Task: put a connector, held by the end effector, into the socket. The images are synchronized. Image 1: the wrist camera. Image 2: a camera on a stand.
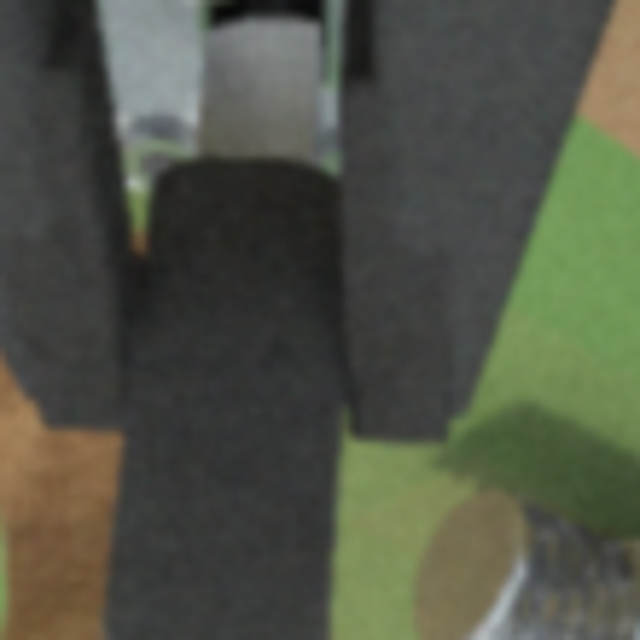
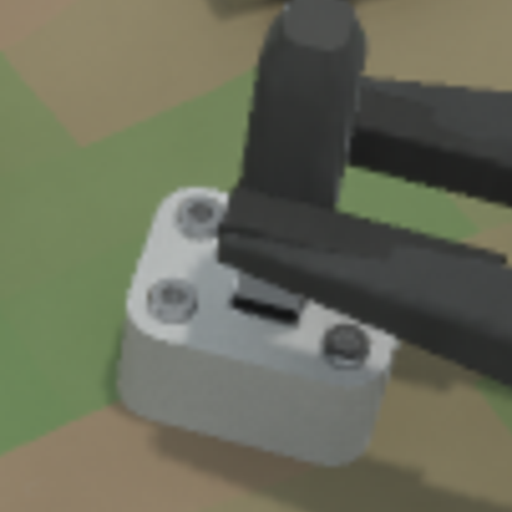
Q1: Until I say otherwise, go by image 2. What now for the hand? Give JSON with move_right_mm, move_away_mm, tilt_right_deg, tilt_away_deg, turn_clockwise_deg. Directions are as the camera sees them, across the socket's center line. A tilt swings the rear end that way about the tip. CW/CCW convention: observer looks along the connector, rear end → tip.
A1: {"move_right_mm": -0.1, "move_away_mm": 0.0, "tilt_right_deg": 0, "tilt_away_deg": 0, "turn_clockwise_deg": 0}
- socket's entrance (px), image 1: (268, 37)
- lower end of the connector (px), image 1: (265, 60)
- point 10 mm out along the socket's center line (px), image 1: (257, 161)
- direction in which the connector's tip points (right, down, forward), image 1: [0.05, -0.91, 0.40]
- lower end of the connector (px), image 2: (273, 281)
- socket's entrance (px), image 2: (270, 291)
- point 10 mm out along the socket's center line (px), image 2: (279, 241)
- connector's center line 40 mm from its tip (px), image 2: (310, 69)
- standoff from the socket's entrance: 2.1 mm
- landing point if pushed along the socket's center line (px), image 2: (271, 291)
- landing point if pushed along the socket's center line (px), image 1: (267, 35)
